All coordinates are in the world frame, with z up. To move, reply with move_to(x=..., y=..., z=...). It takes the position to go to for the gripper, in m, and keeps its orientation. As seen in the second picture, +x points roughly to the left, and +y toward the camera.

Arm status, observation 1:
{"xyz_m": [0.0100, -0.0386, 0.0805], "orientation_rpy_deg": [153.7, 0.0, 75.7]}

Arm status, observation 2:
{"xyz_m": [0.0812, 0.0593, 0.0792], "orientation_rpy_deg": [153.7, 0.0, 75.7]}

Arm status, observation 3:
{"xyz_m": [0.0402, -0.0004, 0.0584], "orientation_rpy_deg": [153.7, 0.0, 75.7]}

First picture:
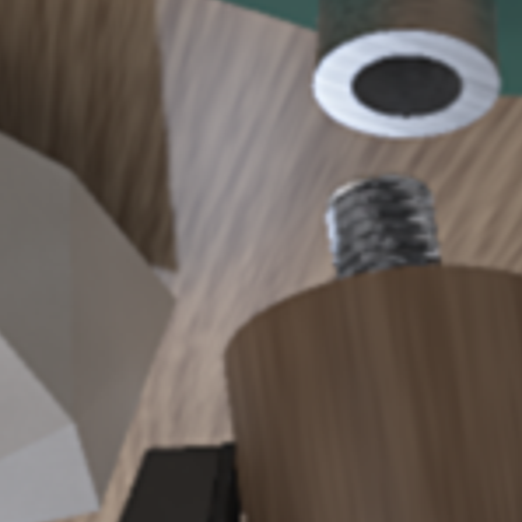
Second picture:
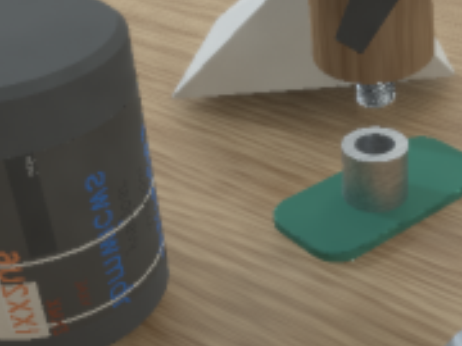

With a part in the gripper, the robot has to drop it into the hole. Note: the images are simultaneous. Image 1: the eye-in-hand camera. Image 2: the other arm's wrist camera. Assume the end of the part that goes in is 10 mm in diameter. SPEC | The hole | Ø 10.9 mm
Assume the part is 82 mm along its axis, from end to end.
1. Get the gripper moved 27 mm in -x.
move_to(x=0.0132, y=-0.0004, z=0.0584)
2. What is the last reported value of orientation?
[153.7, 0.0, 75.7]
